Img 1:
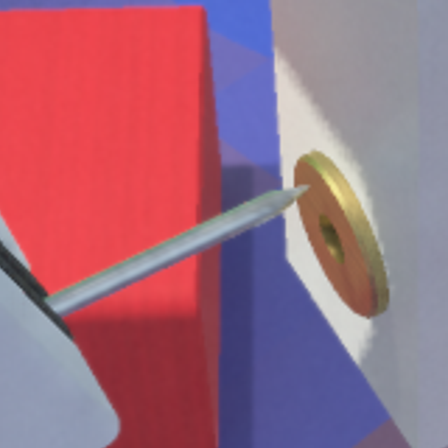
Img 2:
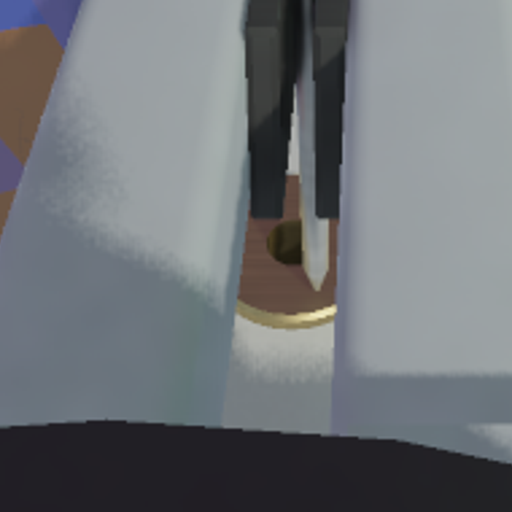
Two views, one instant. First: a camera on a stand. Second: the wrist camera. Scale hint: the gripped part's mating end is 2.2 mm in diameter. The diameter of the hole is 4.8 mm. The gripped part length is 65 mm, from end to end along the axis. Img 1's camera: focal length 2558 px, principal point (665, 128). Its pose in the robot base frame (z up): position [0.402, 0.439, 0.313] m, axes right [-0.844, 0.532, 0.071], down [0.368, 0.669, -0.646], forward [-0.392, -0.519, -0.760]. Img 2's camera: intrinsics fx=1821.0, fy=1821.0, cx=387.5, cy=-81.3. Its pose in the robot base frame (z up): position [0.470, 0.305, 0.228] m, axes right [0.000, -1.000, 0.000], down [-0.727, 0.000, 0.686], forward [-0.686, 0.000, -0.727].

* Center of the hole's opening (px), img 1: (331, 239)
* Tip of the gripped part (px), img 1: (308, 186)
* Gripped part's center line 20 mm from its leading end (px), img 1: (95, 288)
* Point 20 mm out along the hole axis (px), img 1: (120, 329)
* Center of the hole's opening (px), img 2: (294, 242)
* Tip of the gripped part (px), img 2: (317, 290)
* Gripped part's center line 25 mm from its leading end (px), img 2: (309, 71)
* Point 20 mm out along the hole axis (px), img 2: (285, 87)
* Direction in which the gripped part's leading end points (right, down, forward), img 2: [0.00, 0.78, 0.63]
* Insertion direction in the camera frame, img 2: [0.00, 0.73, 0.69]
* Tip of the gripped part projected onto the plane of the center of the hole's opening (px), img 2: (317, 296)
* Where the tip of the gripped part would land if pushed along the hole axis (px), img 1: (318, 182)

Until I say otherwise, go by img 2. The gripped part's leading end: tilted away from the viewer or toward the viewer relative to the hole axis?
Toward

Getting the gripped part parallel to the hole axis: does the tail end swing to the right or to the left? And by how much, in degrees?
Left, 0.5 degrees

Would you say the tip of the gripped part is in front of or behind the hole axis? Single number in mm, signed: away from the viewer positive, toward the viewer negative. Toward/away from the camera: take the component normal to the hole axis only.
-6

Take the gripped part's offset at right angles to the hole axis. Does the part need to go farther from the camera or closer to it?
Farther from the camera, by 6 mm.
